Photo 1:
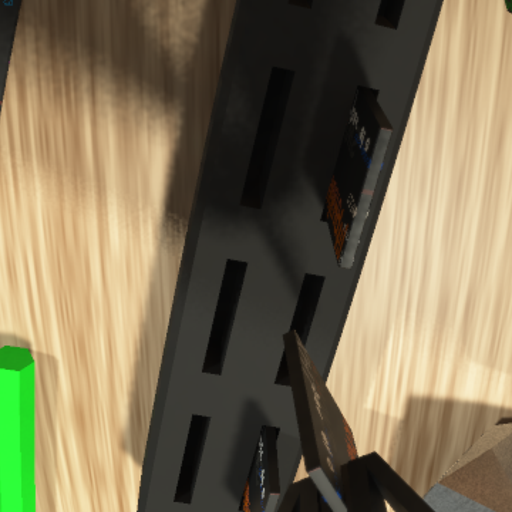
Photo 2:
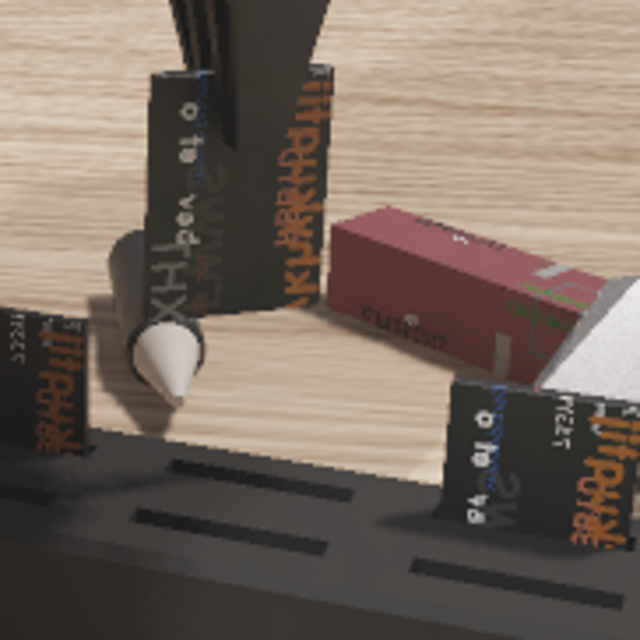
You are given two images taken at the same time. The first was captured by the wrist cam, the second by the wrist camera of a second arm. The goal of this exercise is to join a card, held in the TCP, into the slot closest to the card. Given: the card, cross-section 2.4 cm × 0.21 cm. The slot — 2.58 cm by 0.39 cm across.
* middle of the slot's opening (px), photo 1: [298, 332]
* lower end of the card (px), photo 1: [318, 384]
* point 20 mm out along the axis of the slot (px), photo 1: [307, 394]
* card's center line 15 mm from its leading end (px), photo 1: [331, 443]
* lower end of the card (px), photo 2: [231, 312]
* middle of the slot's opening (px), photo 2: [258, 480]
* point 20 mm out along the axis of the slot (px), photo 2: [265, 343]
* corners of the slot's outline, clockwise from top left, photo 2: [172, 458], [356, 489], [349, 503], [163, 471]
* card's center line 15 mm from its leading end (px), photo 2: [236, 201]
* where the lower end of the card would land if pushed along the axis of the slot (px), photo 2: [225, 473]
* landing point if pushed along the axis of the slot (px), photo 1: [307, 311]
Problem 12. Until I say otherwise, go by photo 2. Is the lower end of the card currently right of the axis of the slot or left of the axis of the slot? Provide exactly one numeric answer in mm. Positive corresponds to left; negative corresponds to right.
4.5
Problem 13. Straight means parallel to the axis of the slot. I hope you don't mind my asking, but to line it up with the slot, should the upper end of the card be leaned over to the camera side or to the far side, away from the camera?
Camera side
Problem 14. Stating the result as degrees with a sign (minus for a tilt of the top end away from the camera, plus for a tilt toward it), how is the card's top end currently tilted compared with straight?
-2°
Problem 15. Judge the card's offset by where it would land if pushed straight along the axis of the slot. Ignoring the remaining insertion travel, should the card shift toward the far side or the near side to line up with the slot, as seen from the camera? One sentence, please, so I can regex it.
It should shift toward the near side.
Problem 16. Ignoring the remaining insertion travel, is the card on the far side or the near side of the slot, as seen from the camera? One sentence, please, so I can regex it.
It is on the far side.
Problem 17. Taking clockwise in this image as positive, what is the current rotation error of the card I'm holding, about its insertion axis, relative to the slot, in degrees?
-39°
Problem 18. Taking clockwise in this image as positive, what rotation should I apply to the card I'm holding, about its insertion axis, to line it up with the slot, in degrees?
+39°
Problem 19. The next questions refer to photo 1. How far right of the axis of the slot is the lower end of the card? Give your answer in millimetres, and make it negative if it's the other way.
2.2
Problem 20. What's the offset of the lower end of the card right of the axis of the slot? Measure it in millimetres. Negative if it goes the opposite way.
2.2
